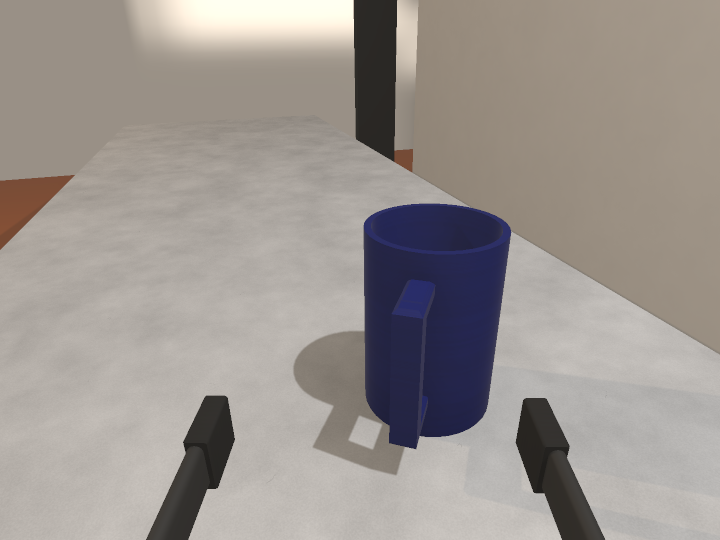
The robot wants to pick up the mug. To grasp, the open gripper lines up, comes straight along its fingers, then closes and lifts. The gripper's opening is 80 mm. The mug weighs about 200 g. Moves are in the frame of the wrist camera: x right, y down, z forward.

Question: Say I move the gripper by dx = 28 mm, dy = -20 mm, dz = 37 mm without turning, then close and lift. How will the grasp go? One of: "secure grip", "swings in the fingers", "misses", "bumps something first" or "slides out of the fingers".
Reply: misses
